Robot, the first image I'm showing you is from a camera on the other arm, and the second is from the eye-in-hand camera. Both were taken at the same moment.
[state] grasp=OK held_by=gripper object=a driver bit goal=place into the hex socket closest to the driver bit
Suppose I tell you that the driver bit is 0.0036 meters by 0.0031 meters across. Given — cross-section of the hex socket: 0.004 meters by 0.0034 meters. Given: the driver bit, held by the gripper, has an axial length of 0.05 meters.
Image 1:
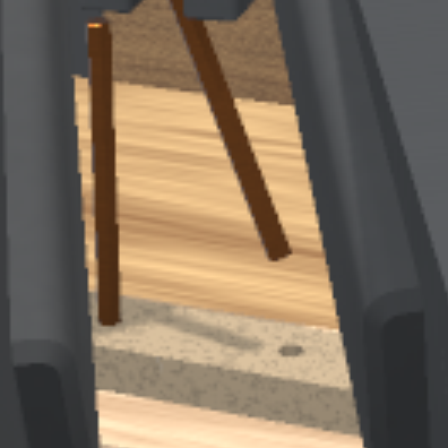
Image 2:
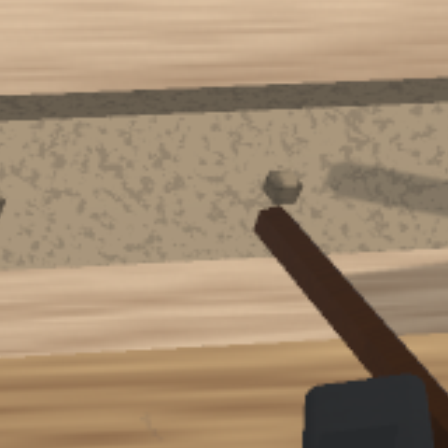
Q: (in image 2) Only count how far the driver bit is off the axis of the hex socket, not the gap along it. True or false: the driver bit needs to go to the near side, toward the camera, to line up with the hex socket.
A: False
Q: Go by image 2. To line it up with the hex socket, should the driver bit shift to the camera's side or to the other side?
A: the other side
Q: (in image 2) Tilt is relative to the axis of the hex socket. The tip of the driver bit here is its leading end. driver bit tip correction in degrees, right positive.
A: 21
